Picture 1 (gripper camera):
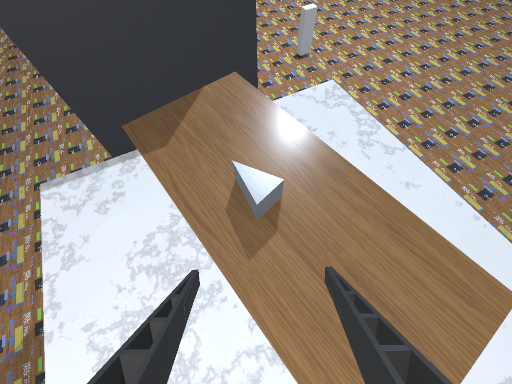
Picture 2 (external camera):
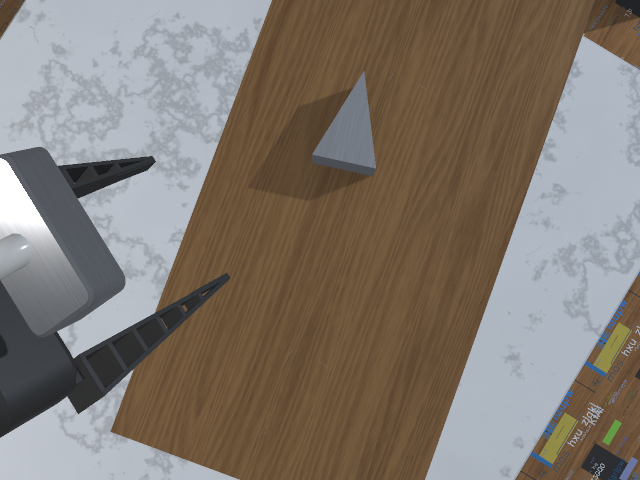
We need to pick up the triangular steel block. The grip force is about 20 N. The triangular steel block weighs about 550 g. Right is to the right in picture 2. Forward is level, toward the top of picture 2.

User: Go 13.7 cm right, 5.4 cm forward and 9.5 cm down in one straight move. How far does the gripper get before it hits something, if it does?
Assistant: About 14.8 cm
